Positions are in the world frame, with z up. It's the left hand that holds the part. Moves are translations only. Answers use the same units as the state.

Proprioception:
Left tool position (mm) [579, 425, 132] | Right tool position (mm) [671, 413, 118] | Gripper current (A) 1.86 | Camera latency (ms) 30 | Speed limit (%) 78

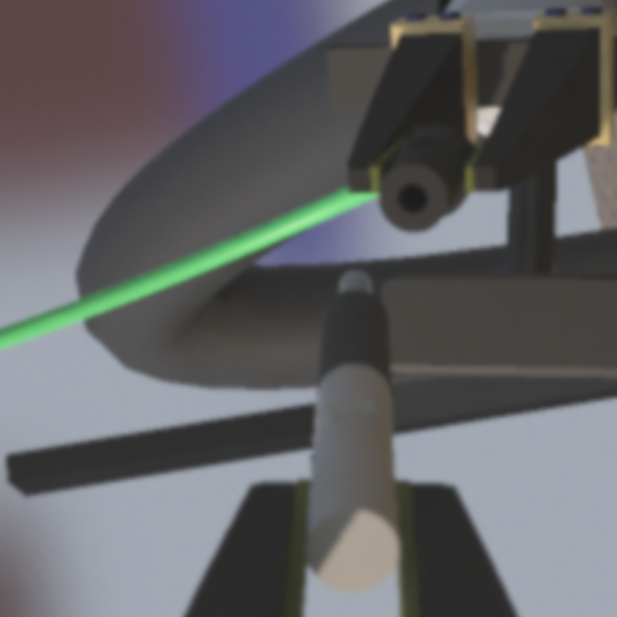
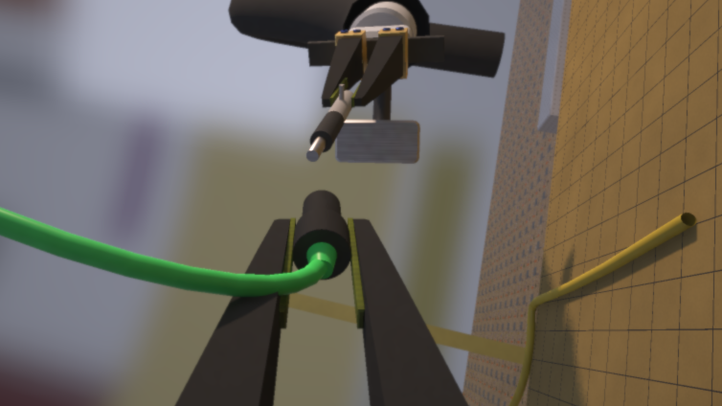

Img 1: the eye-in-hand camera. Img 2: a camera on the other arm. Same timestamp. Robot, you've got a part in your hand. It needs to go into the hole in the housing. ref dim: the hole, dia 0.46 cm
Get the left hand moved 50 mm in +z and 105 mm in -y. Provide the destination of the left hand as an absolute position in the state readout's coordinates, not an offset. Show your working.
Now at [579, 425, 132]
Move by [0, -105, 50]
x: 579 + 0 = 579
y: 425 - 105 = 320
z: 132 + 50 = 182
Final answer: [579, 320, 182]
